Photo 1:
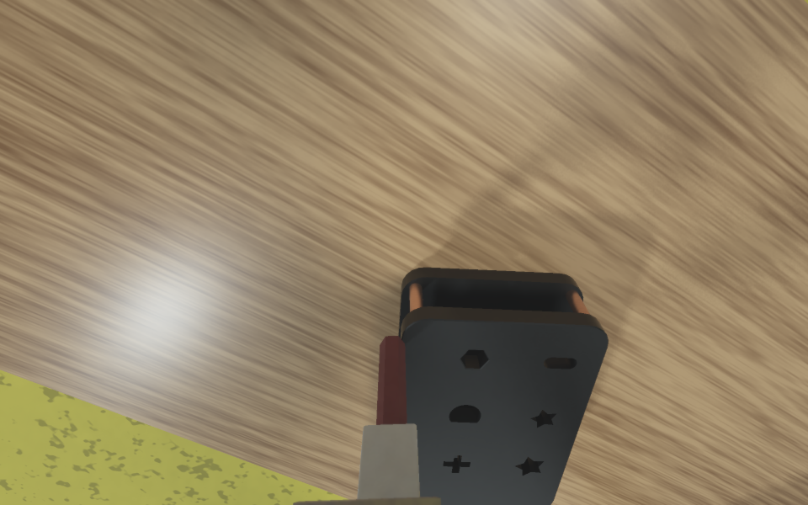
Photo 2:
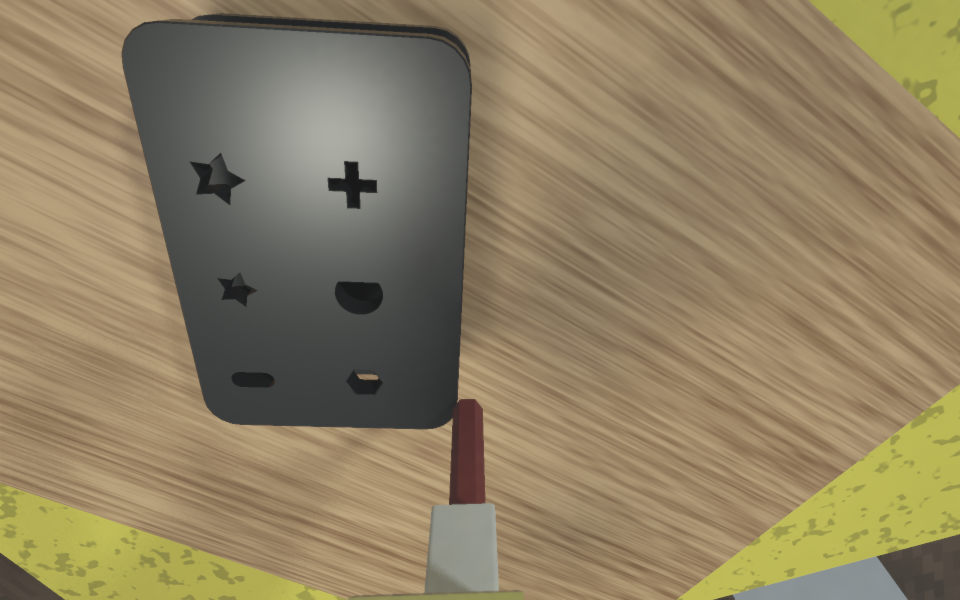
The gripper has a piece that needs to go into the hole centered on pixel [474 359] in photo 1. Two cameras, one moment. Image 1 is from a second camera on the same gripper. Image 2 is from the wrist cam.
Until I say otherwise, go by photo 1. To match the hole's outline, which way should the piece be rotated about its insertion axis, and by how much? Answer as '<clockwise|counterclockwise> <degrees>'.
clockwise 5

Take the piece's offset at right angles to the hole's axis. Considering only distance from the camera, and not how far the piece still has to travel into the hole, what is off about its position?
It is too close to the camera

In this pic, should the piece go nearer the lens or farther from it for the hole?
Farther

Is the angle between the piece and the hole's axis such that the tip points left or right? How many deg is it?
Left, 1 degree
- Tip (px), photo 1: (392, 344)
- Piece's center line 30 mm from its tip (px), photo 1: (391, 412)
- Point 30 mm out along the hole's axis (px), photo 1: (488, 428)
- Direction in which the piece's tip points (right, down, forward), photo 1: [-0.01, -0.49, 0.87]
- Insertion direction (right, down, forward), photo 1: [0.00, -0.49, 0.87]
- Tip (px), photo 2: (467, 408)
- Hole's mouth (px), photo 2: (364, 383)
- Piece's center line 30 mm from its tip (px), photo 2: (467, 490)
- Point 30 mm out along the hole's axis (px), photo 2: (344, 461)
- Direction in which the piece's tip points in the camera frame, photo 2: [-0.01, -0.49, 0.87]
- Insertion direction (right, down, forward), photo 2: [-0.02, -0.49, 0.87]
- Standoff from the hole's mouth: 1.5 mm
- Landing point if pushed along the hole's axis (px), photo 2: (467, 405)
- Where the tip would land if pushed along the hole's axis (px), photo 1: (392, 341)

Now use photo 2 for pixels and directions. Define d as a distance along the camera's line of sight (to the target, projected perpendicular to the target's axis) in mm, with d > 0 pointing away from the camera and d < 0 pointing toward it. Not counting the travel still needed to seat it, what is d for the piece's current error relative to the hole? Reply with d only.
4.4

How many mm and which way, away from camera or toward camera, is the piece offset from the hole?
4.4 mm away from the camera.
